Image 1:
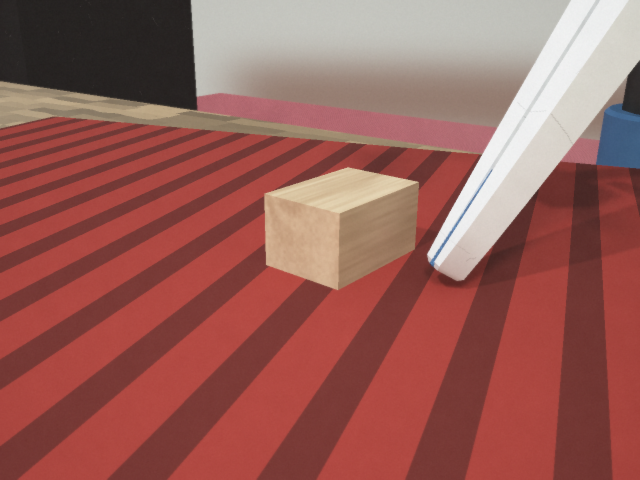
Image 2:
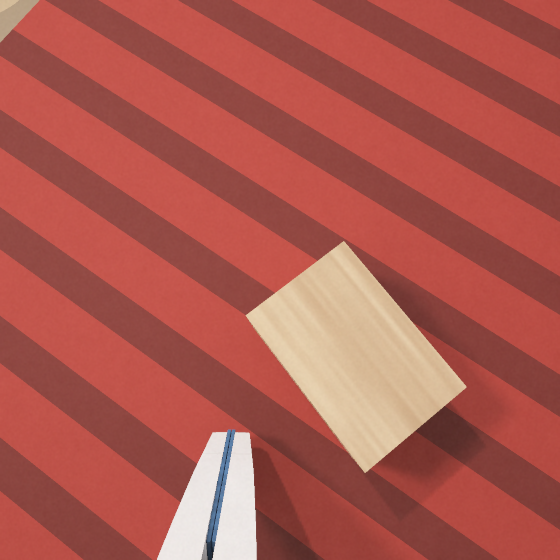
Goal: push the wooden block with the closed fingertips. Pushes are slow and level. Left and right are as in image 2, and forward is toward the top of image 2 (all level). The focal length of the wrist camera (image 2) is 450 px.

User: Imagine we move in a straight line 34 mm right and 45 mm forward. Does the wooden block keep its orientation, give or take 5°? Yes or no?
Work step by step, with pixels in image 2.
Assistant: The push goes from (232, 444) to (338, 302).
In image 2, it goes mostly up.
The center of mass is at (347, 353). Projected to the push's height, it's at (343, 355).
The push's line passes left of the center of mass.
Pushing up, left of the center of mass, turns it clockwise.
Answer: No
